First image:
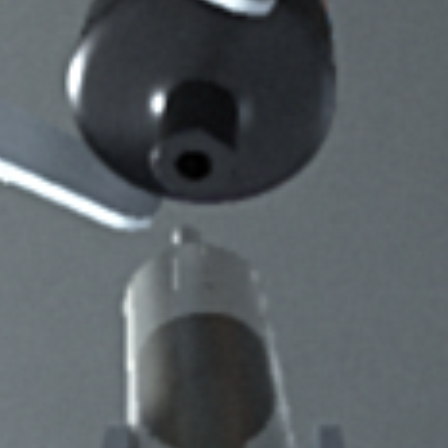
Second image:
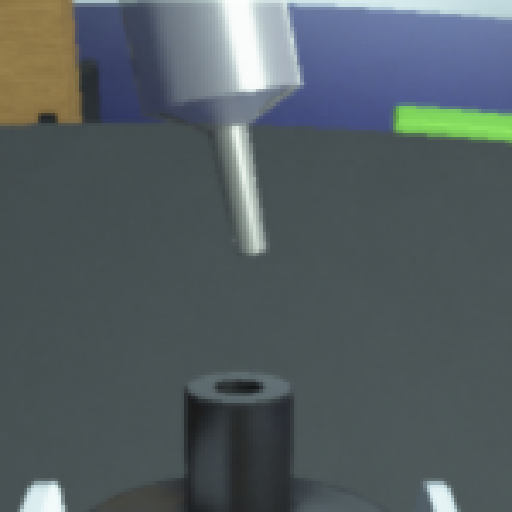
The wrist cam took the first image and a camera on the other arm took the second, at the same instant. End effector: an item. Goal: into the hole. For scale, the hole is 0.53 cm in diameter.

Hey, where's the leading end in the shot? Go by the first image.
(186, 236)
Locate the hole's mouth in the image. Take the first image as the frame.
(193, 165)
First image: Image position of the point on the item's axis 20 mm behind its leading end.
(197, 322)
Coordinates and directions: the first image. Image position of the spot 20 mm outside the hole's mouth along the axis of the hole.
(183, 256)
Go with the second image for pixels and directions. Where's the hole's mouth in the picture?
(238, 386)
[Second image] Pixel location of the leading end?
(251, 252)
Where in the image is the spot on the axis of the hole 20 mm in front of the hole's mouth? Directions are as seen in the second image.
(238, 195)
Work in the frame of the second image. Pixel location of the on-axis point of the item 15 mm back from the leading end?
(223, 106)
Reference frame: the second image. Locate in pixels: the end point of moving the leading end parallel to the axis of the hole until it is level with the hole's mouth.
(250, 385)
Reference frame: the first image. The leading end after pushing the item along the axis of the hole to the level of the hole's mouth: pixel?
(193, 173)
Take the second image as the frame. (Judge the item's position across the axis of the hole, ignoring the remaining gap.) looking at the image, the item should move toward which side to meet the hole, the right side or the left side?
the left side
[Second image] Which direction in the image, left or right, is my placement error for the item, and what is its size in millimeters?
Right, 1 mm
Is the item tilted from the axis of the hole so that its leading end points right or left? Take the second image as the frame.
Right
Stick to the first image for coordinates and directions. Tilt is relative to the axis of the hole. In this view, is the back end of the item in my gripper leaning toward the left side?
No
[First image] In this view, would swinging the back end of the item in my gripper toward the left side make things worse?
No
